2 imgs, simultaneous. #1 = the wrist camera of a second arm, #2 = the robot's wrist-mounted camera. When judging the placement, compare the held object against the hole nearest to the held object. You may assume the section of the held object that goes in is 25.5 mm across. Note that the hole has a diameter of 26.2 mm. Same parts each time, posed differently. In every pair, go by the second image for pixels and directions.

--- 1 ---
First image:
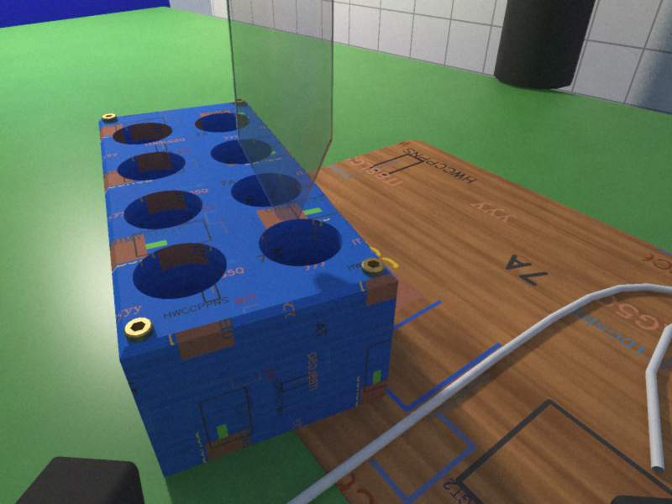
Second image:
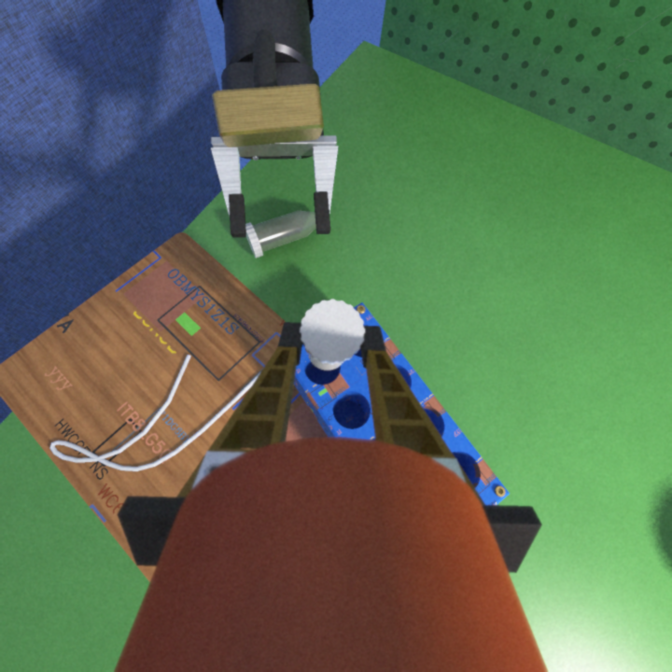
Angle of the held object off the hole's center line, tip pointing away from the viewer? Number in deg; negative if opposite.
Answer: 9

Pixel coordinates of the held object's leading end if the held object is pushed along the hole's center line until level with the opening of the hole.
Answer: (325, 361)

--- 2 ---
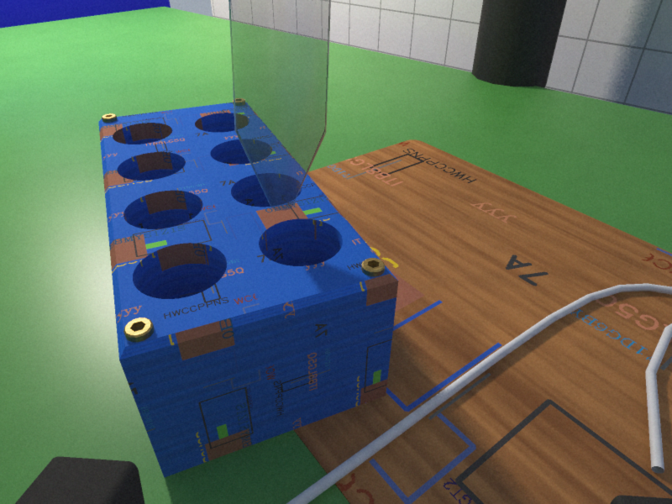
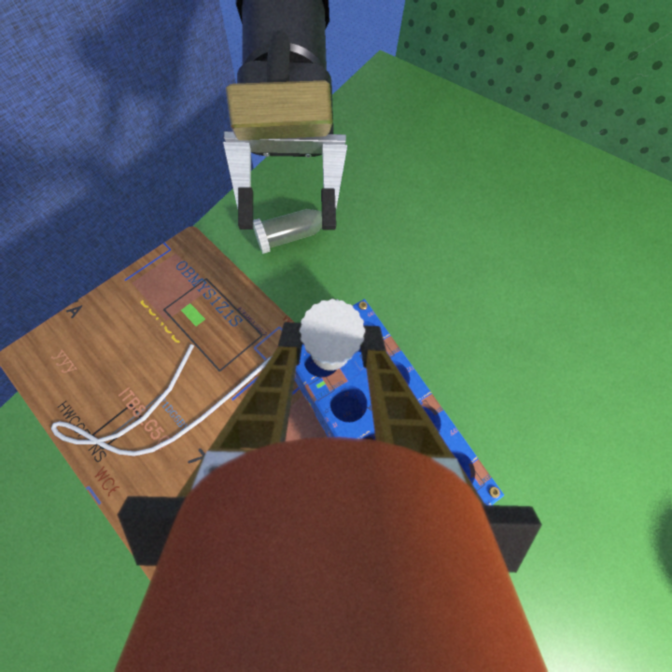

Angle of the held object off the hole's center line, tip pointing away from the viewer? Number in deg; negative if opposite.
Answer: 10

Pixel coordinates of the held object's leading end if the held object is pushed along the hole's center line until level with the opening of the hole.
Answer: (329, 361)

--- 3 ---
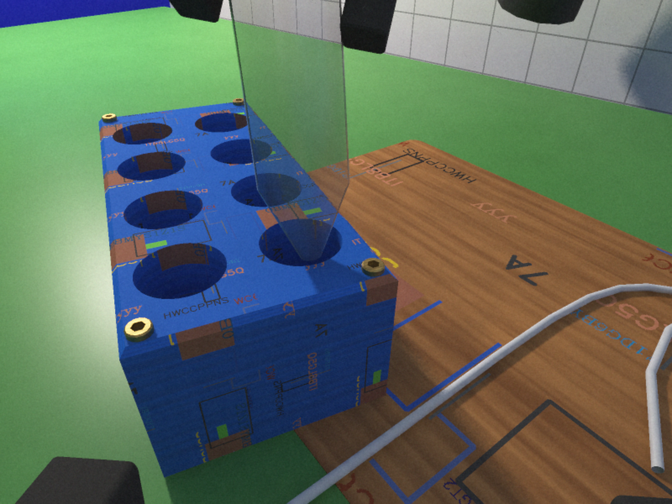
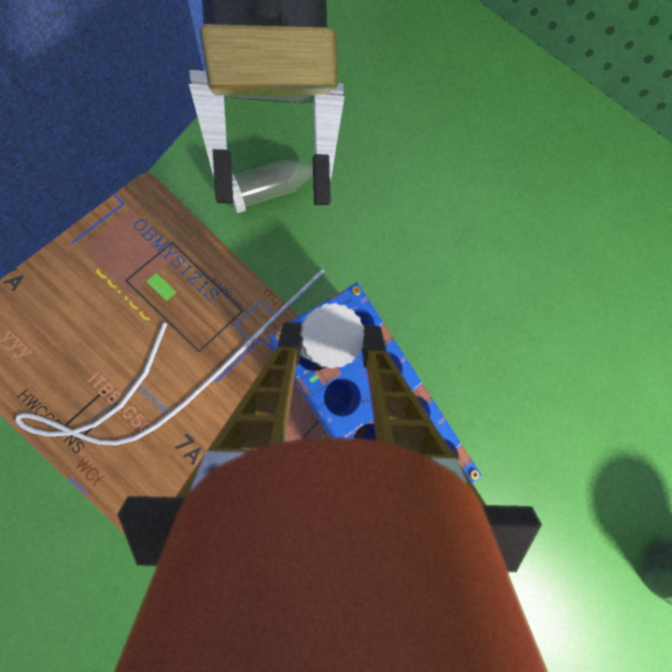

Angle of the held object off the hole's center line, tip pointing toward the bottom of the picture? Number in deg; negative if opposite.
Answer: -6

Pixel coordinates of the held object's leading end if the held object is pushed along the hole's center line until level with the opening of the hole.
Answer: (307, 341)

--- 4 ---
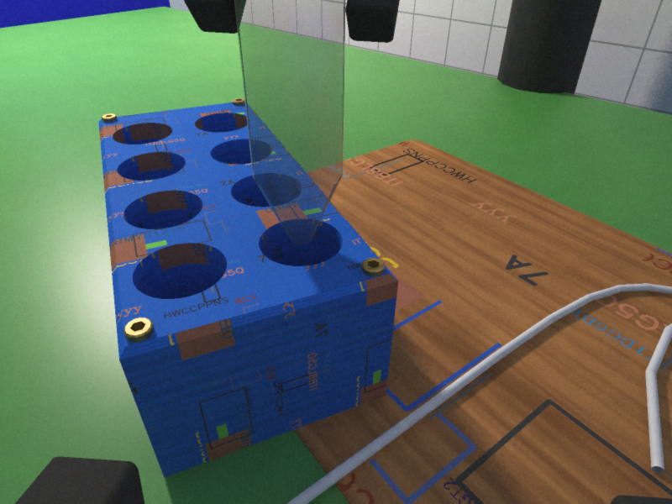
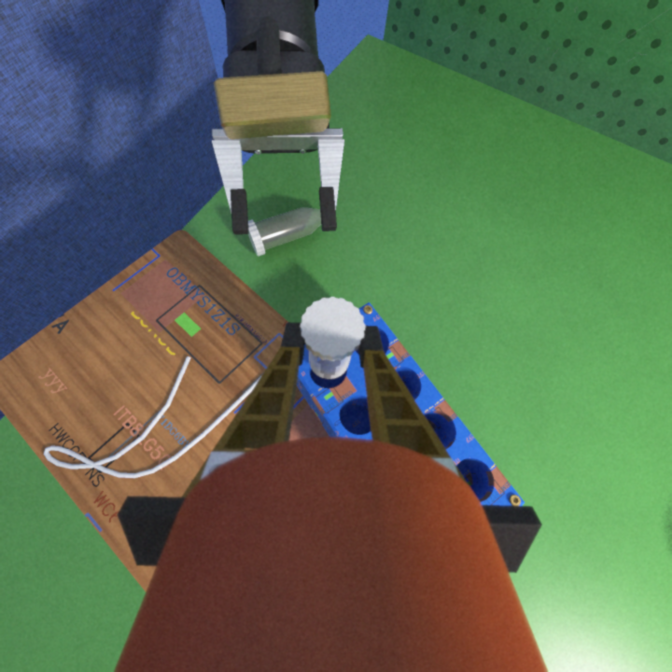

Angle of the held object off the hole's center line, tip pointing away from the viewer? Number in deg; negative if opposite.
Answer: 0

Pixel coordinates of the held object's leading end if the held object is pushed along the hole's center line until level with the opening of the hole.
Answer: (328, 369)
